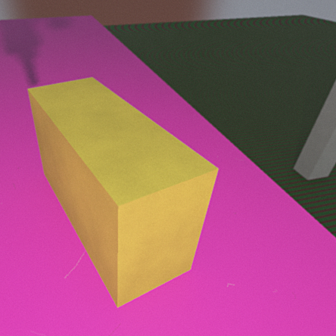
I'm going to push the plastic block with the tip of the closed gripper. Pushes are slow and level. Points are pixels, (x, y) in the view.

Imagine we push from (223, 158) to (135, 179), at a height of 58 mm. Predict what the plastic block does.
It slides, and turns clockwise by about 25° (seen from above).
